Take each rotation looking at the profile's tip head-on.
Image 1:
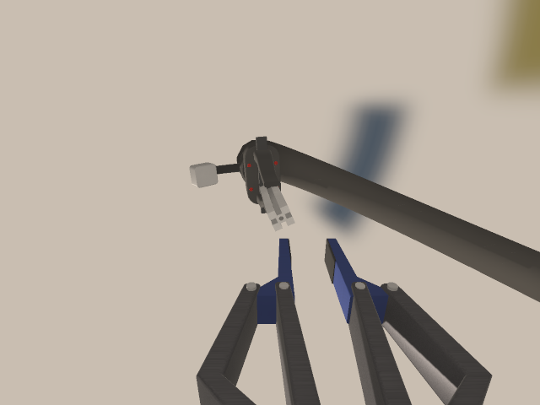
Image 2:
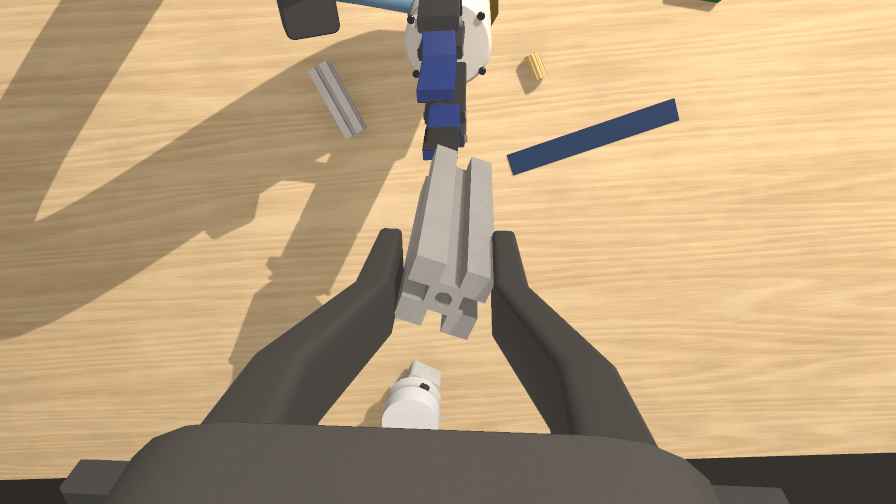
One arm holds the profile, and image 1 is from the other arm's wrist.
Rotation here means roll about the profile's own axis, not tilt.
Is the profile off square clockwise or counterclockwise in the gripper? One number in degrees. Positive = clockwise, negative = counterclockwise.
-20
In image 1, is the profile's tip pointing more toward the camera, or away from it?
toward
